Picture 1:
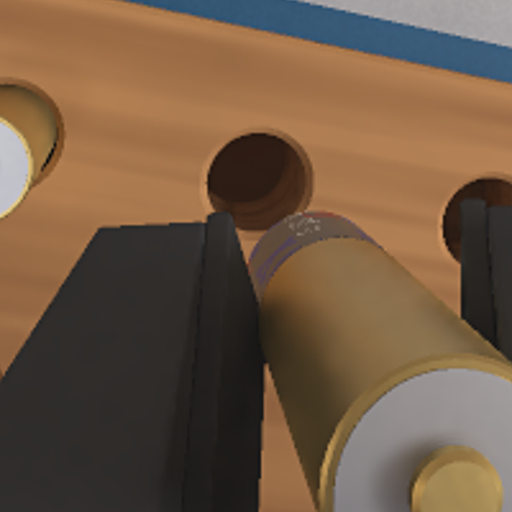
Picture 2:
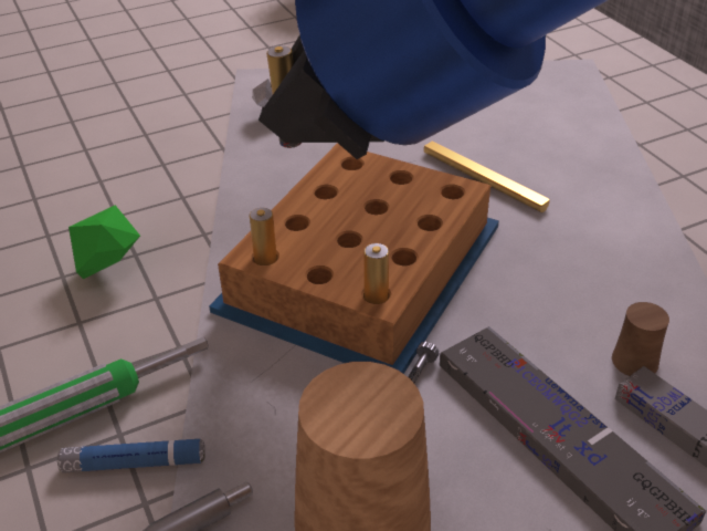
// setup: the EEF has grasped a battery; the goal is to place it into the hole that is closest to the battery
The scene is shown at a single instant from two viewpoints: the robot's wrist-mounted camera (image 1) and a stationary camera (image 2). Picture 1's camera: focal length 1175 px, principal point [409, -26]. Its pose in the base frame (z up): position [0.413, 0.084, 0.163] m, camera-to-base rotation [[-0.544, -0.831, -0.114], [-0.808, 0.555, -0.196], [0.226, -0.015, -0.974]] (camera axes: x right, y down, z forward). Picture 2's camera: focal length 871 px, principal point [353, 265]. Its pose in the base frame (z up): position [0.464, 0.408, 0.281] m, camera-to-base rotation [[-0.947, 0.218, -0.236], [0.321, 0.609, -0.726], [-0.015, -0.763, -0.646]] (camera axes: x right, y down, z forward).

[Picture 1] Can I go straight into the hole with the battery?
No. Tilt the battery's tail end 3° down in the image, pivoting on its tip. Then guide it straight in.
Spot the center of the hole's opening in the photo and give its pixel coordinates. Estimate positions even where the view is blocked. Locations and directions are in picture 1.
[257, 183]
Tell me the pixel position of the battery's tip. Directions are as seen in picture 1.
[313, 279]
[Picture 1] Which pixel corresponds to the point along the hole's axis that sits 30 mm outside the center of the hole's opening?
[291, 237]
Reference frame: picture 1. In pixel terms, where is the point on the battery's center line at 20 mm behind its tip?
[355, 343]
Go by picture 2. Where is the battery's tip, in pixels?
[291, 142]
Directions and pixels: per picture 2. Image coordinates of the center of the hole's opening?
[296, 222]
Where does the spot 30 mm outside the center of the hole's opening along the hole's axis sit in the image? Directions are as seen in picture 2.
[293, 170]
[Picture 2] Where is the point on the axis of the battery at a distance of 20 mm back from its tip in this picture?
[285, 102]
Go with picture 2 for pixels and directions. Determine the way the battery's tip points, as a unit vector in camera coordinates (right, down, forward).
[0.07, 0.76, 0.65]
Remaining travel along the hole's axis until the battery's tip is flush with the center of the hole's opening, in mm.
45.1 mm
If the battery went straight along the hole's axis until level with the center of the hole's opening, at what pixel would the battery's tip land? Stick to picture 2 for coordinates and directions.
[297, 223]
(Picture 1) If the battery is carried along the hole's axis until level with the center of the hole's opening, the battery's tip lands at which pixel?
[255, 185]
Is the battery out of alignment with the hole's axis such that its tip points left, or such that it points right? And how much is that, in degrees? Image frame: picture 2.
3° right
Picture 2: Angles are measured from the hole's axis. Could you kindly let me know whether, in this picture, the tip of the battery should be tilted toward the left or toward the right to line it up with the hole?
The tip should be tilted toward the left.
